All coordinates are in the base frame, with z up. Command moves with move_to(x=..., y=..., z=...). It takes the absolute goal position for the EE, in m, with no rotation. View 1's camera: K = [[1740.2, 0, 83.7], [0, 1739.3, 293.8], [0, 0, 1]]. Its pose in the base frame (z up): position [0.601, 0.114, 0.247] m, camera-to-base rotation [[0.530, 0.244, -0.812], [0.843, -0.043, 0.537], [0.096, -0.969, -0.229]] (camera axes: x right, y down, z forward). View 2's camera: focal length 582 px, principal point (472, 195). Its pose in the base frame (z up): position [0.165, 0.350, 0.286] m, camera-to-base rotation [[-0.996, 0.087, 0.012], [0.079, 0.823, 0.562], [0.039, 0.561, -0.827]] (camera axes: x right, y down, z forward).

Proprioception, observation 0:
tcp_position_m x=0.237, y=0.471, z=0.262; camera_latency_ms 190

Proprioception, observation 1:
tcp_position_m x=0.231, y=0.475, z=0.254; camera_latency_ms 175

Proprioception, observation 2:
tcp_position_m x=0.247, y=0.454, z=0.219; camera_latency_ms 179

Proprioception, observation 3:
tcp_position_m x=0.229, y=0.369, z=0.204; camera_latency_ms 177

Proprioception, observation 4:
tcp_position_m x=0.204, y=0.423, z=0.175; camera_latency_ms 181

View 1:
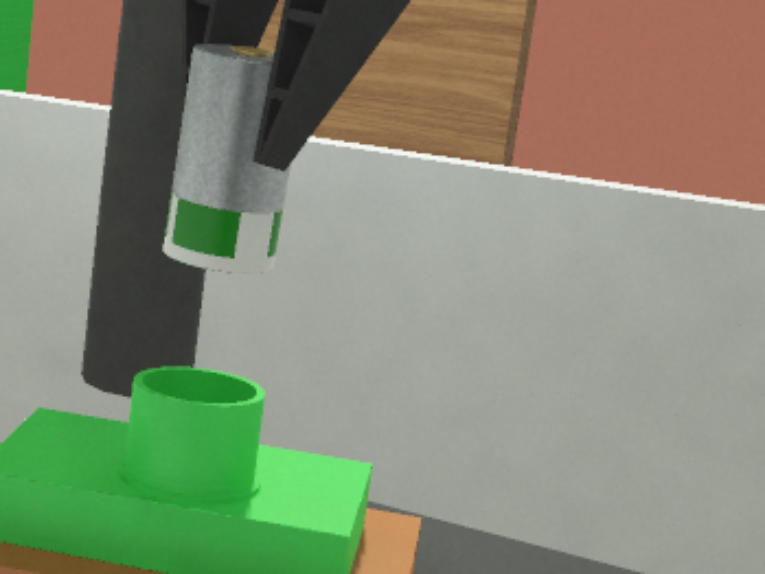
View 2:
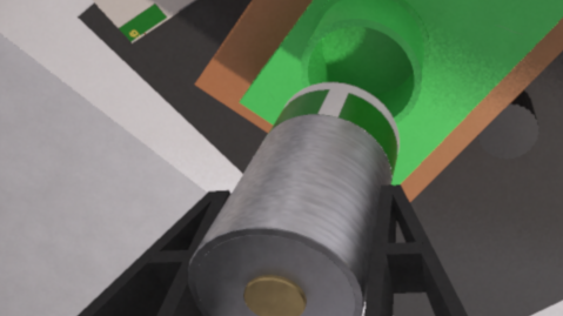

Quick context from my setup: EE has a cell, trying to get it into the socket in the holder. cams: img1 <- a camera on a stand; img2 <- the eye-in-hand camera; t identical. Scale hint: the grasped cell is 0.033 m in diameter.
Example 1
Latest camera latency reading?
181 ms
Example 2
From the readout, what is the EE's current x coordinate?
0.204 m
